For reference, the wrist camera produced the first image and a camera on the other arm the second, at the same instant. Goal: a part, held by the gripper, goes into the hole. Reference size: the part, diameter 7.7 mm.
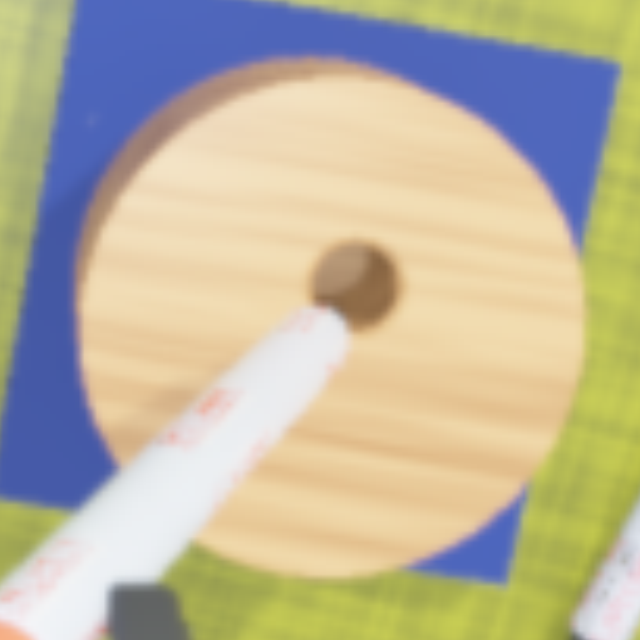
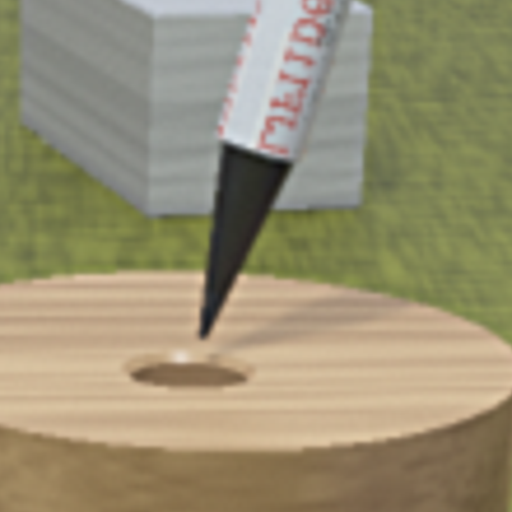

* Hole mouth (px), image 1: [355, 288]
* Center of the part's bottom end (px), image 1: [338, 315]
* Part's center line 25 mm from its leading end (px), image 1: [297, 357]
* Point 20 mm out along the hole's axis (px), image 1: [378, 316]
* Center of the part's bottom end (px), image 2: [202, 338]
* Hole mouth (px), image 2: [188, 370]
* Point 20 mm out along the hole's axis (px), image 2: [198, 132]
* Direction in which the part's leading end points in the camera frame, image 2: [-0.28, 0.90, 0.35]
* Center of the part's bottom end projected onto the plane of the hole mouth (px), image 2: [201, 360]
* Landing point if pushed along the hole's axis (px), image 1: [336, 312]
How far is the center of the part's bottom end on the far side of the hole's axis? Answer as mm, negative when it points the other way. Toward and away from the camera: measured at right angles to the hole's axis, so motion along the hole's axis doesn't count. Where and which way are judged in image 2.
+3.2
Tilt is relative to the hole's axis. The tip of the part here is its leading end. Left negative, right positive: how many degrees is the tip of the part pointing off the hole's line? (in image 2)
-15°
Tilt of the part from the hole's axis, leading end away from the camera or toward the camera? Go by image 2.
Toward
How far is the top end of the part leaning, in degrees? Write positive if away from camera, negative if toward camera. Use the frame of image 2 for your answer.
+7°
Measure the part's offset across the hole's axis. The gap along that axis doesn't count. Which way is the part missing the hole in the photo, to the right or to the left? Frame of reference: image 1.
It's missing it to the left.
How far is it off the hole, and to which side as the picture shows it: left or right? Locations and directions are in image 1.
2.1 mm to the left
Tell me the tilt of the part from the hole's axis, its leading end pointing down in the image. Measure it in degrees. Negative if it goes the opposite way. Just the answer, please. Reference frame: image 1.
-1
